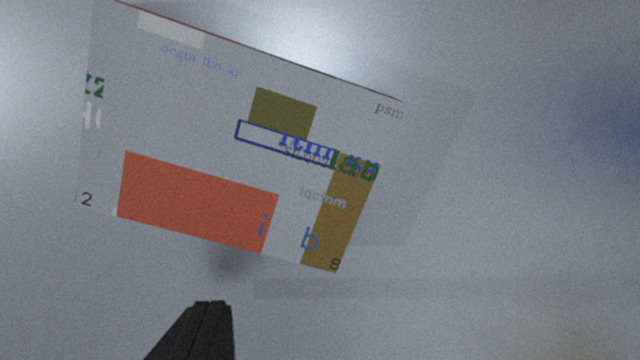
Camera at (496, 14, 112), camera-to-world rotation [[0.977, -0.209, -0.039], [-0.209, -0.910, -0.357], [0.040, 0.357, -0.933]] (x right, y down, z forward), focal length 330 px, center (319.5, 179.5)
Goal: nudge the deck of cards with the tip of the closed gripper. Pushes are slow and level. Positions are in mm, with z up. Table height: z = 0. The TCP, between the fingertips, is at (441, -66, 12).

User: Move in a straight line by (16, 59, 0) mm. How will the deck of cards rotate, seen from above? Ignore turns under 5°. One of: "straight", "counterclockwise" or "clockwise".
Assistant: clockwise
